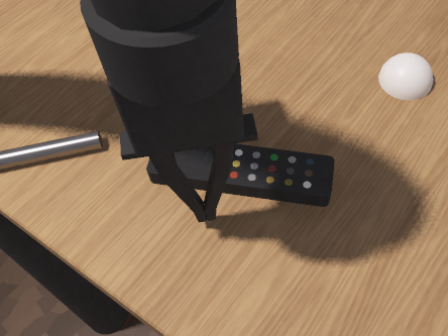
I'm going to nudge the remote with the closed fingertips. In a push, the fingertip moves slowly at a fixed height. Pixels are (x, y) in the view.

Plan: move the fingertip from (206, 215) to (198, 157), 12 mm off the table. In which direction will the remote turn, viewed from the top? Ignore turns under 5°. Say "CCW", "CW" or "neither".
CW
